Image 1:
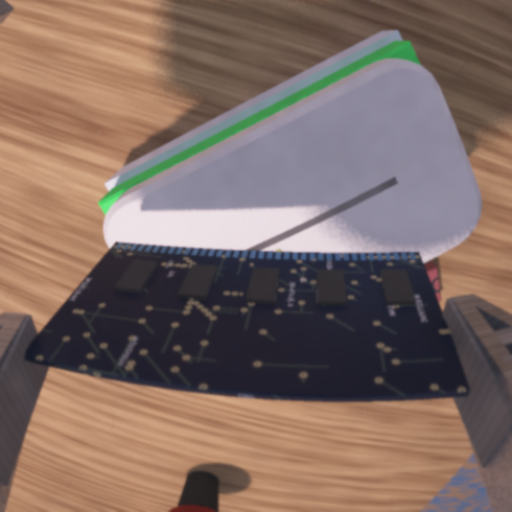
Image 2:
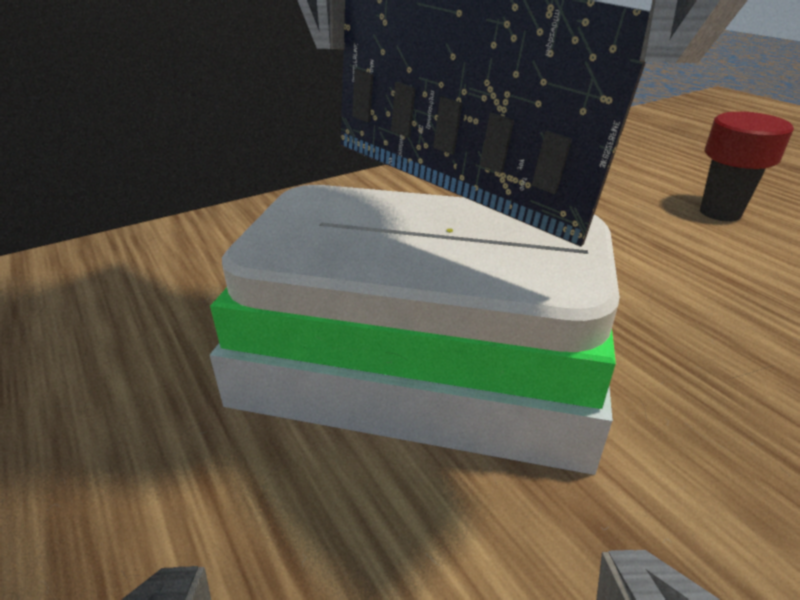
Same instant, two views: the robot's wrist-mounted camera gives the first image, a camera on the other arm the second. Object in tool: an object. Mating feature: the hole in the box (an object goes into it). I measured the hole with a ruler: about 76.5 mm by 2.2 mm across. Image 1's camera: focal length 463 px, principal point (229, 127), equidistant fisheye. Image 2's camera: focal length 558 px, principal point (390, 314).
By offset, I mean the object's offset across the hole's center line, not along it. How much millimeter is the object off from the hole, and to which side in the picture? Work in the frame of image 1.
2.5 mm to the left

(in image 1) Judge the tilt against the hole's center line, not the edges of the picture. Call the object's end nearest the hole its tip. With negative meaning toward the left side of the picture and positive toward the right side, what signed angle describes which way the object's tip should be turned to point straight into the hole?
-5.1°

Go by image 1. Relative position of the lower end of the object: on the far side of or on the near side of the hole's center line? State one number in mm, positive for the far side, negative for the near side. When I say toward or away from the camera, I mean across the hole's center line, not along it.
-4.6

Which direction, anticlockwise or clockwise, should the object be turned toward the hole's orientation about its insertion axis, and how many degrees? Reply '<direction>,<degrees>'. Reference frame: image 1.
anticlockwise,26.7

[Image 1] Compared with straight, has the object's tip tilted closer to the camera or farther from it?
Closer to the camera.

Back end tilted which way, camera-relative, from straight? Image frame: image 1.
Away from the camera.
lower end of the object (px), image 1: (262, 253)
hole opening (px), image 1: (272, 241)
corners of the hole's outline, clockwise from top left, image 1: (158, 286), (391, 178), (394, 185), (162, 292)
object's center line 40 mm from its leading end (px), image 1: (236, 365)
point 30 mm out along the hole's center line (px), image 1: (272, 298)
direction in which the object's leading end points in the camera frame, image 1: [0.17, -0.24, 0.96]
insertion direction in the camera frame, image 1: [0.08, -0.19, 0.98]
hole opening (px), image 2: (447, 237)
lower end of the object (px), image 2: (447, 189)
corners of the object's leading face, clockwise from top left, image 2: (344, 147), (348, 146), (577, 242), (574, 244)
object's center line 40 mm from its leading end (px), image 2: (474, 16)
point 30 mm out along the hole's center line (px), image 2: (452, 131)
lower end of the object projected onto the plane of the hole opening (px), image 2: (444, 246)
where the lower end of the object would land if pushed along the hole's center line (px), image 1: (263, 226)

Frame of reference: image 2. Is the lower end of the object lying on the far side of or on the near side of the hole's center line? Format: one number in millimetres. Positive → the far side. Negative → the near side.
-5.2

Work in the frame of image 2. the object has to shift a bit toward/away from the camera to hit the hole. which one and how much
away, 5.2 mm
